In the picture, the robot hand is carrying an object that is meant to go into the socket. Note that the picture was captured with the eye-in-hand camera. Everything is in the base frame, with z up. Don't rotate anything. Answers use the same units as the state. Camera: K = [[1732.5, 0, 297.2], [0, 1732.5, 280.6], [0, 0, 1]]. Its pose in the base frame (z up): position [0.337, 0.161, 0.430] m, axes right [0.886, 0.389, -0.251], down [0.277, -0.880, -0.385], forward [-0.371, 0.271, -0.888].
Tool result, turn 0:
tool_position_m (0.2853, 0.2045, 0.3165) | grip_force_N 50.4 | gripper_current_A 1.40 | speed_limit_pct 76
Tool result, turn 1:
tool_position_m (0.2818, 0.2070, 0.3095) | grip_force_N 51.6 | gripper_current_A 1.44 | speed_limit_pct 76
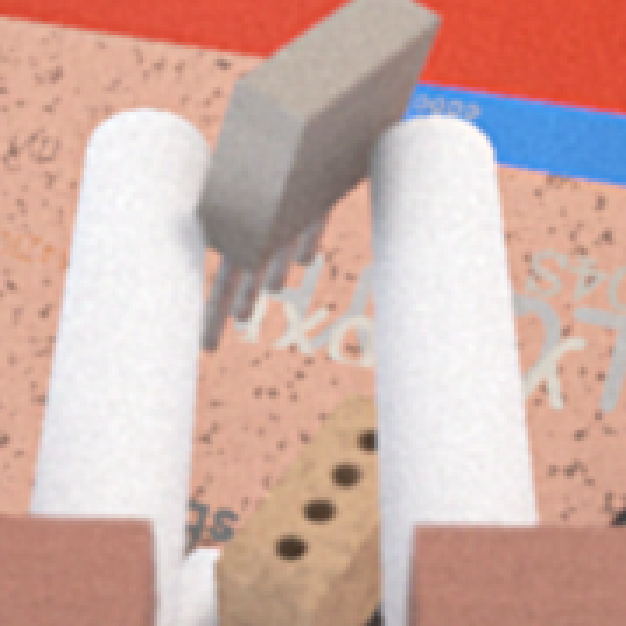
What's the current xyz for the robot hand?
(0.2818, 0.2070, 0.3095)
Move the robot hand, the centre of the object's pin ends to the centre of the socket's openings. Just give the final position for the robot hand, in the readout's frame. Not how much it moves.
(0.2869, 0.1980, 0.2868)
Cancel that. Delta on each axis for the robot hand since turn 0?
(-0.0035, 0.0025, -0.0070)
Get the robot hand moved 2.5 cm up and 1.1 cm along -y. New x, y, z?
(0.2818, 0.1960, 0.3345)
